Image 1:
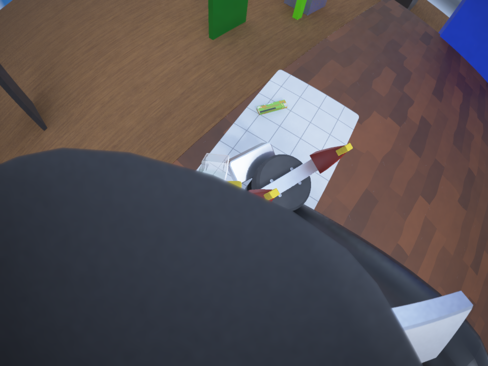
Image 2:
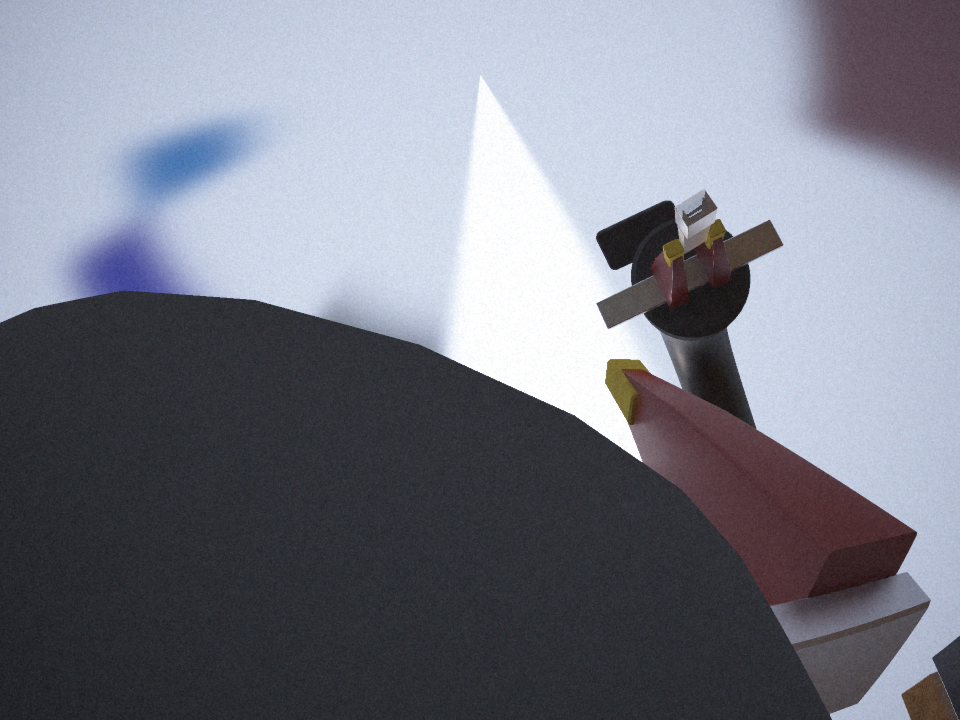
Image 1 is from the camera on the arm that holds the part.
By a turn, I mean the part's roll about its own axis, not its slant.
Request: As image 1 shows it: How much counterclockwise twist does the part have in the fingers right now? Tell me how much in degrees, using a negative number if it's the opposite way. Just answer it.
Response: -6

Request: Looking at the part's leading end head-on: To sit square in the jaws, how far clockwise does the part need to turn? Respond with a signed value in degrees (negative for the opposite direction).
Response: 6

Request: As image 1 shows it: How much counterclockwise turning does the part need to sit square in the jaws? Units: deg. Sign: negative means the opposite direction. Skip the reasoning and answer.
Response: 6
